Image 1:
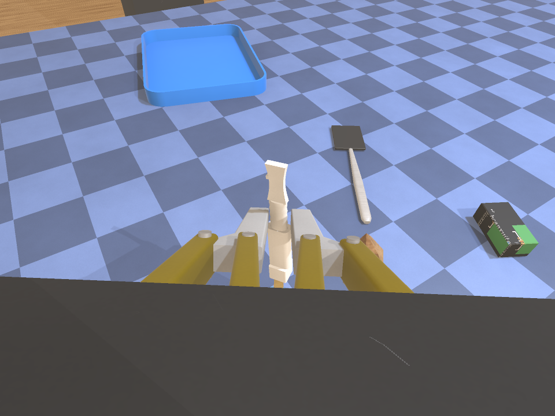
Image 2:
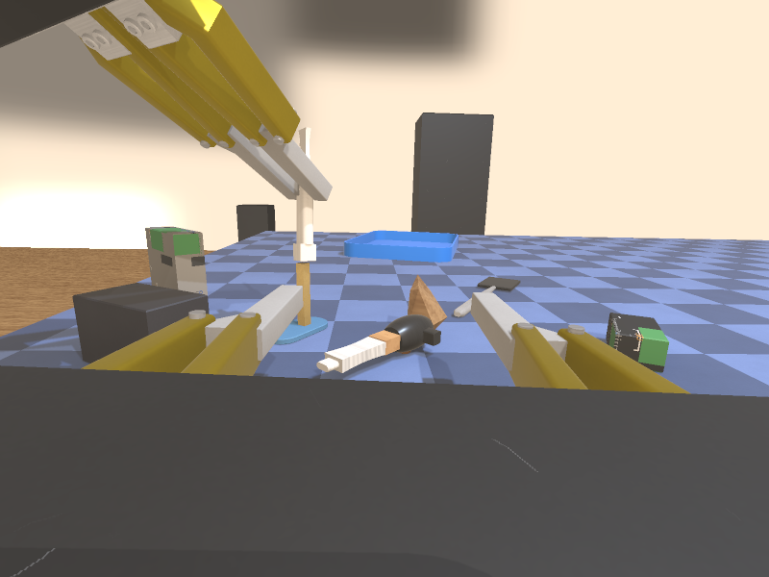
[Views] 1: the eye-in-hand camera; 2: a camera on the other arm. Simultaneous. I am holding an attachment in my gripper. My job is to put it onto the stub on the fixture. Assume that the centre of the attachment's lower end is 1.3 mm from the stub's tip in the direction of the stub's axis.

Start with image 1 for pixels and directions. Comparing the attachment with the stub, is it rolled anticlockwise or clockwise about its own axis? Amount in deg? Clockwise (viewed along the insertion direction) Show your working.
Across its leading end, its midline runs from (272, 271) to (289, 276)
Matched to the stub, that would run from (272, 273) to (290, 274)
So it's rolled about 22° clockwise
Final answer: 22 degrees clockwise
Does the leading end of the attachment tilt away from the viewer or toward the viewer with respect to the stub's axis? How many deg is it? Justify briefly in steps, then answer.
Leading end at (281, 274)
50 mm back along its center line: (278, 207)
If it were straight, that would be at (284, 214)
The difference has a component of 7.9 px away from the viewer
At about 1.58 px/mm, that's 7.9 / 1.58 = 5.0 mm
Its back end leans asin(5.0 / 50) = 6° that way, so its leading end points toward the viewer
Final answer: 6 degrees toward
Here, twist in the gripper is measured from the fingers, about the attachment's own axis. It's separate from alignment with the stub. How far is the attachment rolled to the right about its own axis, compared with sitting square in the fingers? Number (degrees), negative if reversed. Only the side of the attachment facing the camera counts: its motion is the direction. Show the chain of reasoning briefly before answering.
Across its leading end, its midline runs from (272, 271) to (289, 276)
Square in the fingers, that would run from (272, 273) to (290, 274)
So it's rolled about 22° to the left
Final answer: -22
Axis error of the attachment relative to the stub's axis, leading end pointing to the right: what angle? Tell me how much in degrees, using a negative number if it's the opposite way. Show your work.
Leading end at (281, 274)
50 mm back along its center line: (278, 207)
If it were straight, that would be at (284, 214)
The difference has a component of 6.5 px to the left
At about 2.15 px/mm, that's 6.5 / 2.15 = 3.0 mm
Its back end leans asin(3.0 / 50) = 3° that way, so its leading end points to the right
Final answer: 3
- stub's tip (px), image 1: (279, 275)
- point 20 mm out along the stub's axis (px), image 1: (280, 255)
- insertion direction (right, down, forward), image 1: [-0.02, 0.68, 0.73]
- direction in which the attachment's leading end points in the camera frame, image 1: [0.03, 0.75, 0.66]
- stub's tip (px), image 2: (302, 262)
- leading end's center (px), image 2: (304, 260)
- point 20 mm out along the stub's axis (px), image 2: (301, 228)
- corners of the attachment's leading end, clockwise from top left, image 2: (293, 260), (308, 260), (316, 261), (300, 261)
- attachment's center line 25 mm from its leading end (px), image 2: (304, 217)
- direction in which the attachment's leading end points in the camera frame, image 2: [-0.02, 0.99, 0.12]
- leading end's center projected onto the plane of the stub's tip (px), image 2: (304, 263)
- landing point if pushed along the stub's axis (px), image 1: (281, 275)
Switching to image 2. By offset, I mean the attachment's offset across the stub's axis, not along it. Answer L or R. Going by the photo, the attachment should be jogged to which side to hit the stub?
L
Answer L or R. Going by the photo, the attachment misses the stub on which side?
R
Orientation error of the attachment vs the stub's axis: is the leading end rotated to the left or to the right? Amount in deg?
1 degree left
